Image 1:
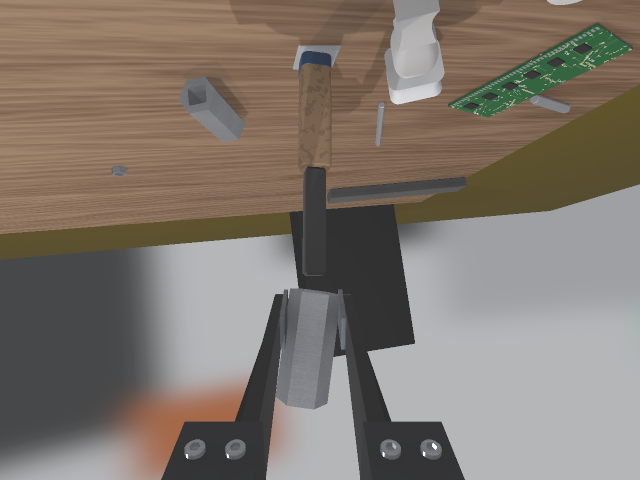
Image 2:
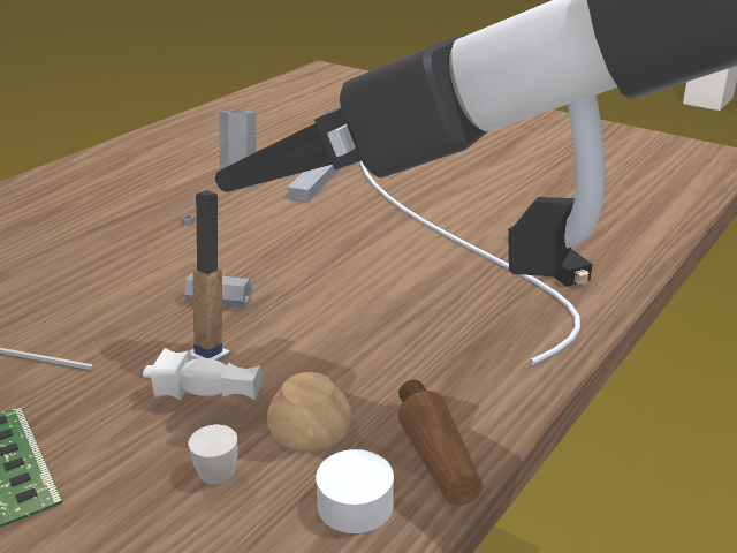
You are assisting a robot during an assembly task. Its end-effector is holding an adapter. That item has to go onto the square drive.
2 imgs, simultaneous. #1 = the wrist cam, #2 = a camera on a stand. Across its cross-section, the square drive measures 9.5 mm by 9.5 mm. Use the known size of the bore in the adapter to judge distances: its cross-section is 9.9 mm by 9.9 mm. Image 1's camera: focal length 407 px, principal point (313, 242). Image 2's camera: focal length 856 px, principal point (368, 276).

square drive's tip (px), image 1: (313, 275)
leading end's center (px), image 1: (315, 291)
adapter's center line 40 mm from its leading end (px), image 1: (302, 390)
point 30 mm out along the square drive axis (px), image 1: (313, 341)
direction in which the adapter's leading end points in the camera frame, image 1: [0.13, -0.99, 0.06]
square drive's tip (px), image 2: (206, 192)
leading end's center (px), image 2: (238, 187)
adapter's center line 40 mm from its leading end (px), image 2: (237, 118)
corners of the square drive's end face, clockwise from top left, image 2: (197, 192), (206, 189), (216, 193), (206, 196)
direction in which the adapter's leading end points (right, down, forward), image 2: [-0.03, 0.96, 0.26]
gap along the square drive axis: 8.2 mm
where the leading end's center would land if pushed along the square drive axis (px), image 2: (238, 200)
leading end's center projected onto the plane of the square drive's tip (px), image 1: (315, 271)
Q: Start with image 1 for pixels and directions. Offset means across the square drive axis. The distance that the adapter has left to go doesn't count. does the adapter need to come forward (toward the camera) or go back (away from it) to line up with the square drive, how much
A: back, 22.3 mm
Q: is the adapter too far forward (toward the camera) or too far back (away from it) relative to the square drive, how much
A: too far forward, 22.3 mm
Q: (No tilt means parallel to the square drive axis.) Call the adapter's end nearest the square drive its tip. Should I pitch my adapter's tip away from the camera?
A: Yes.
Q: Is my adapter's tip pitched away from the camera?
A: No.
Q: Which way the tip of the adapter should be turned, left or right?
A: It should be turned to the left.
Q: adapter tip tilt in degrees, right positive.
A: 7
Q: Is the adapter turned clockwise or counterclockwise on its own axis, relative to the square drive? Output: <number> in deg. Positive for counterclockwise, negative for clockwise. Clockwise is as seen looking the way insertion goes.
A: +11
